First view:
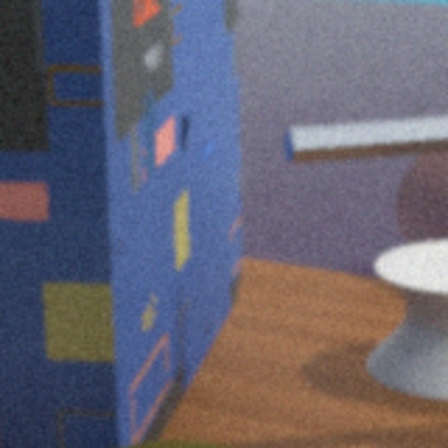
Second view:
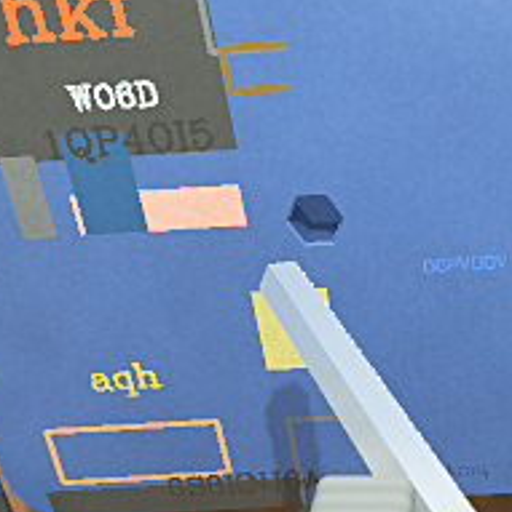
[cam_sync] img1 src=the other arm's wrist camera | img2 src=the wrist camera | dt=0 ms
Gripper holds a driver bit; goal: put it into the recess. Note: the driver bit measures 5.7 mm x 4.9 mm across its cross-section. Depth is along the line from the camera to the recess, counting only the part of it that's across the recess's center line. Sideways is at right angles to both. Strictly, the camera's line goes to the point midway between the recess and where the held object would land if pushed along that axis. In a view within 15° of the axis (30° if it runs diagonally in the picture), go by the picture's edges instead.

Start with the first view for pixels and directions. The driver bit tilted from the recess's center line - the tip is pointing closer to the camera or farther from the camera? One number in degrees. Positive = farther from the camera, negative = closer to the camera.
-21
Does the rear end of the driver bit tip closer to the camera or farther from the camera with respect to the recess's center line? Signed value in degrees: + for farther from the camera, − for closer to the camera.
+21
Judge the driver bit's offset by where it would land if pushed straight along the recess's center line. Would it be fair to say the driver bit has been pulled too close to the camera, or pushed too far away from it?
pulled
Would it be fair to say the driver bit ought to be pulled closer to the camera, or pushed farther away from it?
pushed
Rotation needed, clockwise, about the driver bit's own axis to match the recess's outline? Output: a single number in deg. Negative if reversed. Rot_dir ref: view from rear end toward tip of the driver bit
-3
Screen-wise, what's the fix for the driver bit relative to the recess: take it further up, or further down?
Take it further up on the screen.
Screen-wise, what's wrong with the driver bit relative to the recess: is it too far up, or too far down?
It's too far down on the screen.
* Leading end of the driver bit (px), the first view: (287, 146)
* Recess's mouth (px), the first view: (185, 135)
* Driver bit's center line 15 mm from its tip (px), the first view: (384, 138)
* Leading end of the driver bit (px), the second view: (283, 283)
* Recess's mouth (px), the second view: (314, 220)
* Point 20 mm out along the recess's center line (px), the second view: (289, 287)
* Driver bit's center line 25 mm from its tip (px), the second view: (344, 374)
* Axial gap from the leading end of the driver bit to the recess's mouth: 16.0 mm
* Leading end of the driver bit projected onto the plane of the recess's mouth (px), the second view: (303, 230)
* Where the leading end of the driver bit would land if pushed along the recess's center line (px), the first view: (183, 144)
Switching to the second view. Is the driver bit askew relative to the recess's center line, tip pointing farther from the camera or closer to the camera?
Farther
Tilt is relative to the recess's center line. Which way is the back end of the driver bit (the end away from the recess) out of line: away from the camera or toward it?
Toward it
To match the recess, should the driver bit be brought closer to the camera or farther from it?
Closer
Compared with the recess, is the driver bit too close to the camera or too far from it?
Too far
